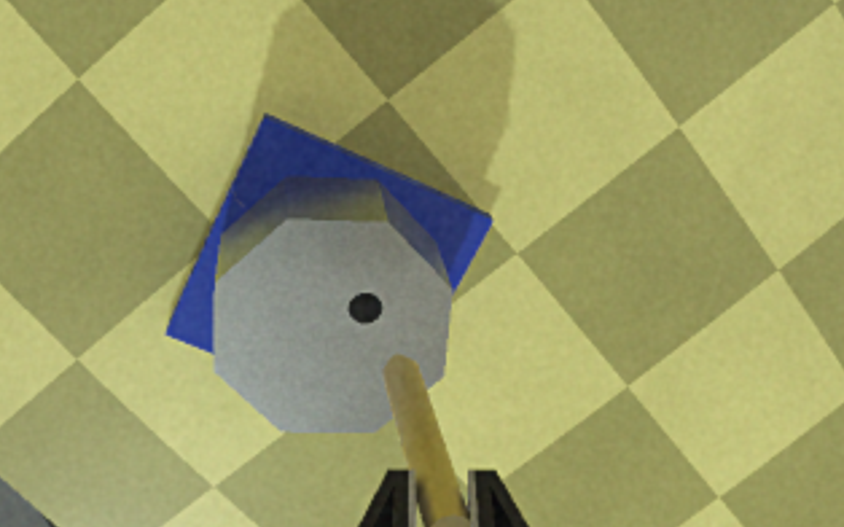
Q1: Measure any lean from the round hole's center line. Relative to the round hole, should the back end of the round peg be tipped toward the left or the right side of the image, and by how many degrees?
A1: Toward the left side, 2 degrees
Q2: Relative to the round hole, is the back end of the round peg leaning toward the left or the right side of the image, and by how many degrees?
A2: Toward the right side, 2 degrees
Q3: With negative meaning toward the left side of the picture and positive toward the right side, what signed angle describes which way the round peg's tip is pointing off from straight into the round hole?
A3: -2°
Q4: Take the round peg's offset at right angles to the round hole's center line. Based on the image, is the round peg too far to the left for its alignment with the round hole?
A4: No
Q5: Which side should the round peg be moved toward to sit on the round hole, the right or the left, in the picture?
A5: left
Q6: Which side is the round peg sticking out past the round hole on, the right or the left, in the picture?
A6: right
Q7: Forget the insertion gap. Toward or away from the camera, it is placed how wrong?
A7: Too much toward the camera
